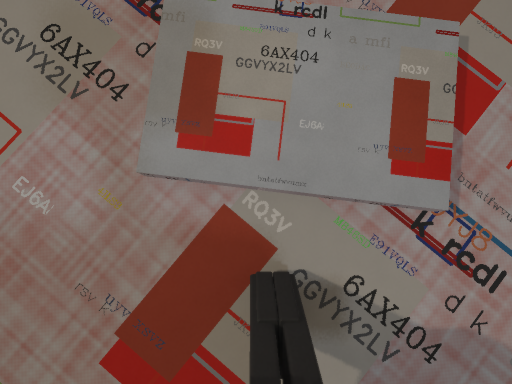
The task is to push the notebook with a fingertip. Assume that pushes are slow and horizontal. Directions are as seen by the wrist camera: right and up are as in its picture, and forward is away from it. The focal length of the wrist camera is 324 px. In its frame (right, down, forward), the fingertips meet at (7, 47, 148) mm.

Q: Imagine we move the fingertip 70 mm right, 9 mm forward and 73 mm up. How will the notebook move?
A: It slides, and turns counterclockwise by about 30° (seen from above).

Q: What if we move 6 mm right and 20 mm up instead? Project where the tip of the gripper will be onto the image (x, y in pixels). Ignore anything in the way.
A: (285, 251)

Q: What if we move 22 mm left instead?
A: (224, 296)

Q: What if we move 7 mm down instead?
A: (272, 310)

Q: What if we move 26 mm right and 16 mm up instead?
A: (329, 260)
